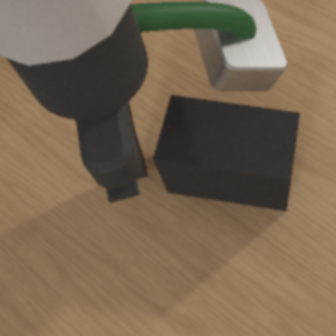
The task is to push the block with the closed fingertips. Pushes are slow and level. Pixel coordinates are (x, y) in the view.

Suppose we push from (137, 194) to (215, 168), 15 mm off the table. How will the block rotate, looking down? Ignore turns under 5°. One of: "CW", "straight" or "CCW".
straight
